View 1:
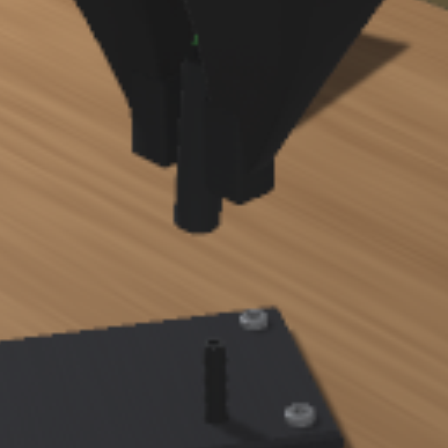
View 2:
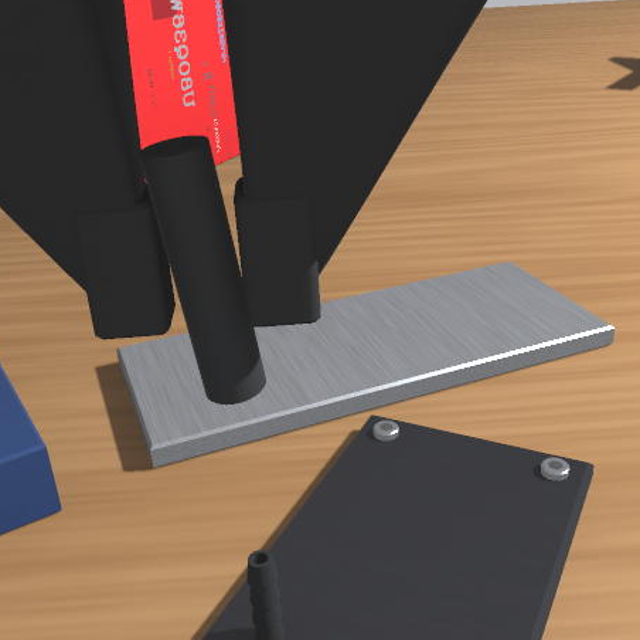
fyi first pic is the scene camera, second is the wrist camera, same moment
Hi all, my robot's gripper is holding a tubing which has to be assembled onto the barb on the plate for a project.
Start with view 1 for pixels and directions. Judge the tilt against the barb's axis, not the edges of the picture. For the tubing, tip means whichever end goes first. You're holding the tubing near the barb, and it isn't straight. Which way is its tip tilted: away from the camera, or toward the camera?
away

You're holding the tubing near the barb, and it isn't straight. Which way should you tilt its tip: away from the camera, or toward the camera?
toward

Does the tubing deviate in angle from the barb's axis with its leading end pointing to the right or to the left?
left

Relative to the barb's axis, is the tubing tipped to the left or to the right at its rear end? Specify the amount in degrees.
5° right

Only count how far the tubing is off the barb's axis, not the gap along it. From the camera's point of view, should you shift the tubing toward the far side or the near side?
The far side

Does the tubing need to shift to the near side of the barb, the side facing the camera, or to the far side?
far

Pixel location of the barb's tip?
(214, 343)

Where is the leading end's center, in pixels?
(196, 222)

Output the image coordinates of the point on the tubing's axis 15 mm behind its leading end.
(202, 139)

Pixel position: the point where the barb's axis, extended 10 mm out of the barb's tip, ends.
(212, 287)

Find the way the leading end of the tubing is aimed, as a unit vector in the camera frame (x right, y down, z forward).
[-0.03, 0.91, 0.41]

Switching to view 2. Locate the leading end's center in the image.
(236, 388)

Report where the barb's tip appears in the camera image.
(260, 558)

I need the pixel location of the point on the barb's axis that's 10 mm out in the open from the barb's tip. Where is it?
(252, 495)

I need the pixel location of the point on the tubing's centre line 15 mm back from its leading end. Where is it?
(207, 275)

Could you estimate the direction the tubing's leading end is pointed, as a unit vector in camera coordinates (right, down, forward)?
[0.16, 0.88, 0.44]

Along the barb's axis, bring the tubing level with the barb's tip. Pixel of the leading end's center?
(255, 539)

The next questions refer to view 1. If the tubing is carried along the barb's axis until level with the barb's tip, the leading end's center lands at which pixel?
(200, 353)
